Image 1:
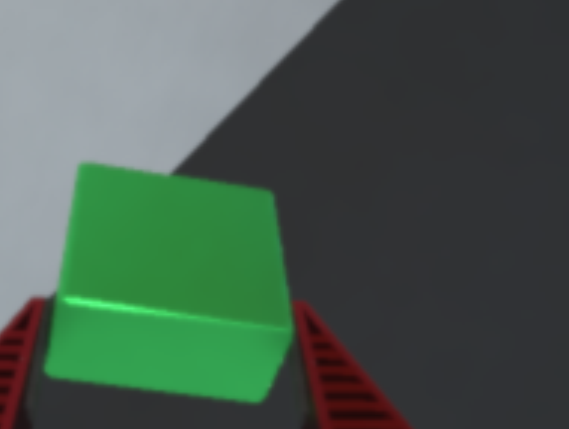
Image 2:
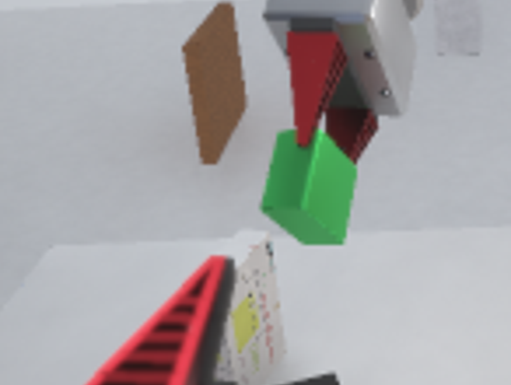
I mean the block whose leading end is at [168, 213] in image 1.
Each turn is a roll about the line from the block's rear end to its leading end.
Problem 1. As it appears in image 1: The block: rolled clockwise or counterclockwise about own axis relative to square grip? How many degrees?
Clockwise, 11°

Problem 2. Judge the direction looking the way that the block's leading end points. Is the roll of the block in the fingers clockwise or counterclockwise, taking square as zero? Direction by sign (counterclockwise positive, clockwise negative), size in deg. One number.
-11

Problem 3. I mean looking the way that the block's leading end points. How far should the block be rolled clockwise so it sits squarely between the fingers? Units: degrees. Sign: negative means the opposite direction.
-11
